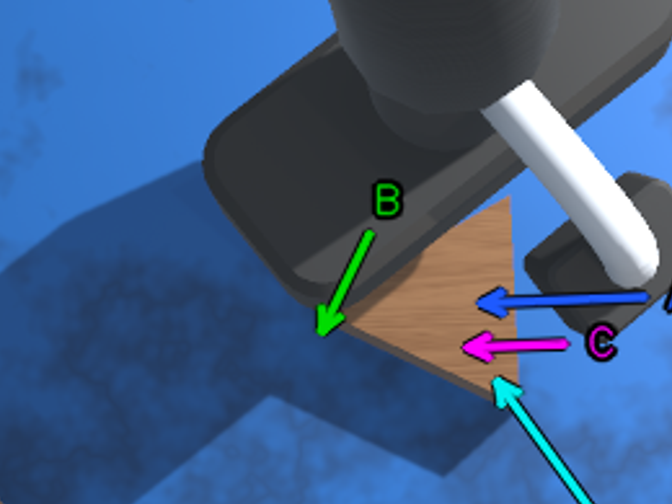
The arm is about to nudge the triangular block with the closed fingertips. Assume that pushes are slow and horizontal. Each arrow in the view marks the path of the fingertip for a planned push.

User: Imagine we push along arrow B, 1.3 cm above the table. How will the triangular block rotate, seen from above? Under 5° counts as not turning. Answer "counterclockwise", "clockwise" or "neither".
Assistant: counterclockwise
